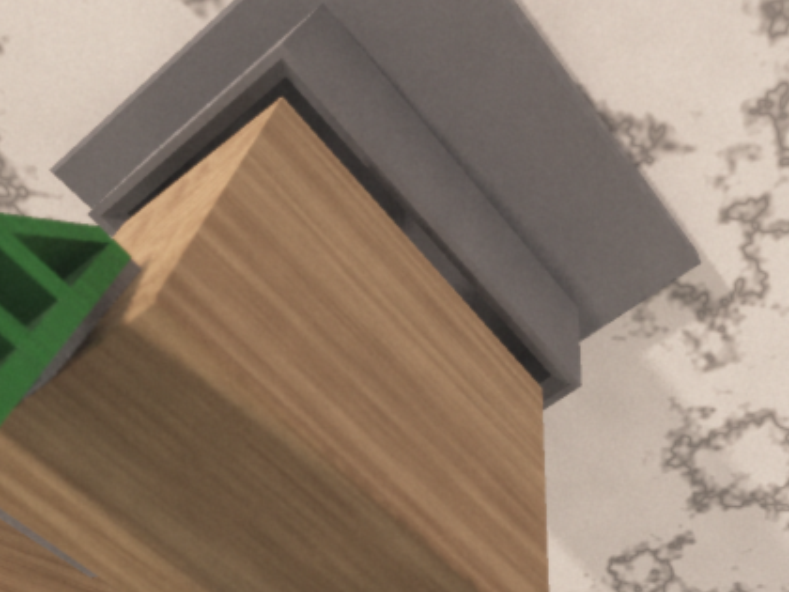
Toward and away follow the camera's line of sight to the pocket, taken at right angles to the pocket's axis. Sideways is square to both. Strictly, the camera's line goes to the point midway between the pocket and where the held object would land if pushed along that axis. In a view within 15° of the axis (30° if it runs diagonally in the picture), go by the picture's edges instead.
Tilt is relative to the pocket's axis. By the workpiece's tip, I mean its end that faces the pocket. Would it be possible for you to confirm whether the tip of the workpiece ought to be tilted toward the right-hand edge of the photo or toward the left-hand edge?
It ought to be tilted toward the right-hand edge.
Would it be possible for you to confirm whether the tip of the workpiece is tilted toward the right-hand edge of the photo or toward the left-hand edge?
It is tilted toward the left-hand edge.
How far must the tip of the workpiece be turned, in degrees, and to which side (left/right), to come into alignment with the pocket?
2.4 degrees, right
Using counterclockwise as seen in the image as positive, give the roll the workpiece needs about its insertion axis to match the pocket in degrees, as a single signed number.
1.5
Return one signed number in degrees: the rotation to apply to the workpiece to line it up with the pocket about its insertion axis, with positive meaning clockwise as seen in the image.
-1.5
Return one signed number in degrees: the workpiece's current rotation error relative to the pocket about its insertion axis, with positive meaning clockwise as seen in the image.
1.5
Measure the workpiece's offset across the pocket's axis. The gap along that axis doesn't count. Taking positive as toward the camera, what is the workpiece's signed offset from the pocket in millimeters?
+1.3 mm
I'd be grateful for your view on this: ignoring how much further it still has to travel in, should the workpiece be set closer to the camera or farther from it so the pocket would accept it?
farther
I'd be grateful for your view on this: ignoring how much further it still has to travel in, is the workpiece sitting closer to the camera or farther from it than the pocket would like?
closer
